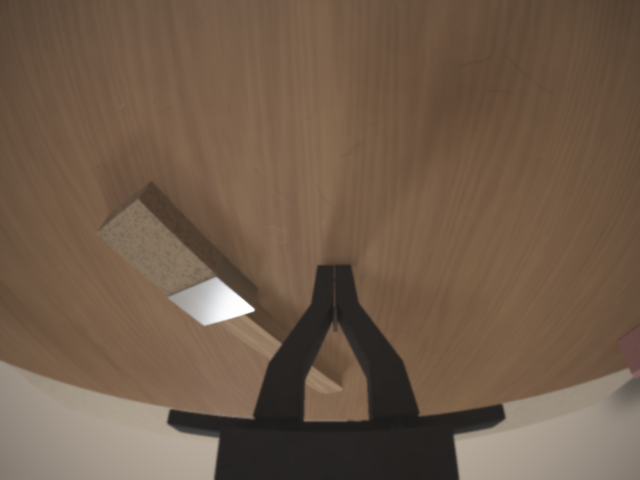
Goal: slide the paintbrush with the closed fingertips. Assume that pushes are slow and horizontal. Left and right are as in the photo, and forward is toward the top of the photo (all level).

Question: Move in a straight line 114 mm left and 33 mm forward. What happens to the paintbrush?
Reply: It slides, and turns counterclockwise by about 20° (seen from above).

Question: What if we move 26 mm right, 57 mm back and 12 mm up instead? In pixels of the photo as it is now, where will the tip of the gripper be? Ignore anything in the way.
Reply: [378, 359]
